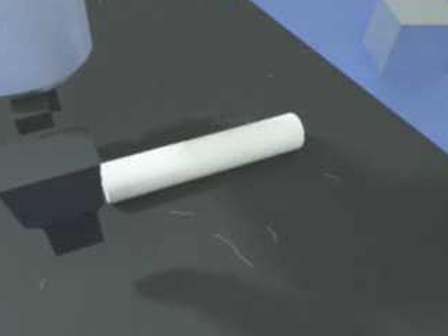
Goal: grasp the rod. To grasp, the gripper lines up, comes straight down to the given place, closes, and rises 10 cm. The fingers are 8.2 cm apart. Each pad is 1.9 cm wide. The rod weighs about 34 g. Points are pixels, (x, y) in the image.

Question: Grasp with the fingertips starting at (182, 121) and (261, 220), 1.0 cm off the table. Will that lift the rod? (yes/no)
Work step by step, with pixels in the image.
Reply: Way in: clear.
The fingers overlap it by 1.1 cm from their tips.
Width at the pads: 2.1 cm
Once gripped, the pads press on it head-on.
Weight: about 34 g
Center of mass: (203, 156), 0.3 cm horizontally from the middle of where it's gripped
The pads can hold that.
Answer: yes
